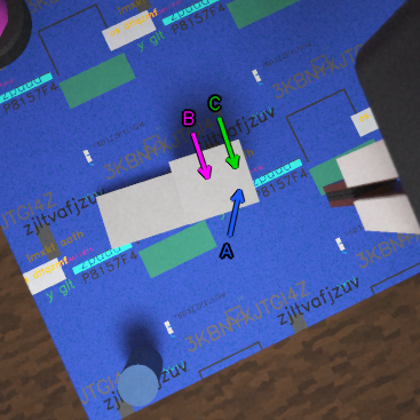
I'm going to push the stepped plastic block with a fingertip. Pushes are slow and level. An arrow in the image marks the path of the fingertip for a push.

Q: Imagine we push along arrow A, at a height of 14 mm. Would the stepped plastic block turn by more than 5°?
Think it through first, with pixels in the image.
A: The push goes from (230, 235) to (239, 191).
In the image, it goes mostly up.
The center of mass is at (199, 190).
The push's line passes right of the center of mass.
Pushing up, right of the center of mass, turns it counterclockwise.
Answer: Yes
